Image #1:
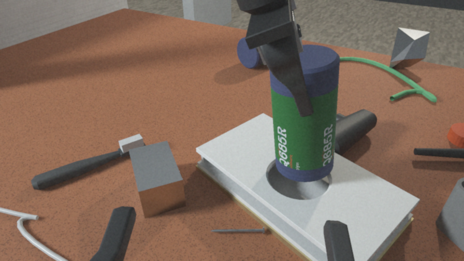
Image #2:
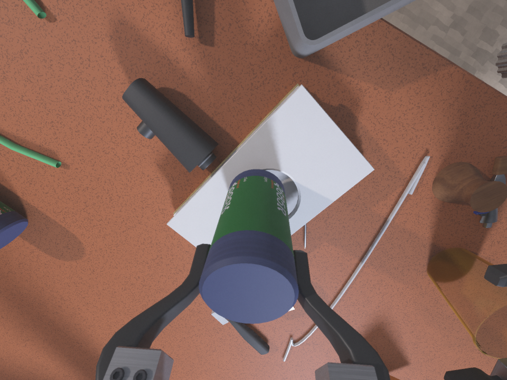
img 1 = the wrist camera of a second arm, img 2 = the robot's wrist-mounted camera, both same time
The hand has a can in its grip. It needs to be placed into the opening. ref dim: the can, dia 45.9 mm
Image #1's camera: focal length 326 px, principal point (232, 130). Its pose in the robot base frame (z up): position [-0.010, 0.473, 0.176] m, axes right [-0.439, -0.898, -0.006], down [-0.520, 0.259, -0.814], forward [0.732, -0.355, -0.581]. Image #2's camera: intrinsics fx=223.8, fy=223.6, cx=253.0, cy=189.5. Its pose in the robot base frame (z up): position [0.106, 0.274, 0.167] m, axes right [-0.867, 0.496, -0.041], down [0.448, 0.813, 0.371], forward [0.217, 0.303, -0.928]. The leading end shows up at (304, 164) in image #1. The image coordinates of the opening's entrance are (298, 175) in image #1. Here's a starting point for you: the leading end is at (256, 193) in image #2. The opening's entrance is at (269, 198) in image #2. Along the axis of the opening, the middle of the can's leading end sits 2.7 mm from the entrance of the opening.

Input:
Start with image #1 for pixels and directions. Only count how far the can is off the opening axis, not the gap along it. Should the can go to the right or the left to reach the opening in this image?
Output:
The left
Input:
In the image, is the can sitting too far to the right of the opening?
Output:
Yes
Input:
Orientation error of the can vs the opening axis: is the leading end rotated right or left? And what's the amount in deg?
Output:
7° right
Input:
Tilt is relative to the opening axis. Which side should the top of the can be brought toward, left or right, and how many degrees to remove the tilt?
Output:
Right, 7°
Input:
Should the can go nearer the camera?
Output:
Yes
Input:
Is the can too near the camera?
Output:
No
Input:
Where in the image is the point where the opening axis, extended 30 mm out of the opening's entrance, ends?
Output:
(303, 145)
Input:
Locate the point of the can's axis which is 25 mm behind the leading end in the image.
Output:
(303, 139)
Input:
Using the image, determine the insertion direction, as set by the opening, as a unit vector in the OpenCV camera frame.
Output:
[0.01, 0.81, 0.58]
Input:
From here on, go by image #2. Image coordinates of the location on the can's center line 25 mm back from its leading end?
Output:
(255, 211)
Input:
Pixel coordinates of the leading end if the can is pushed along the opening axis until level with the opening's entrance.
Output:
(256, 192)
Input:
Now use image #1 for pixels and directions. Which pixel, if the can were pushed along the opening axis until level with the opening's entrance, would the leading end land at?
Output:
(303, 166)
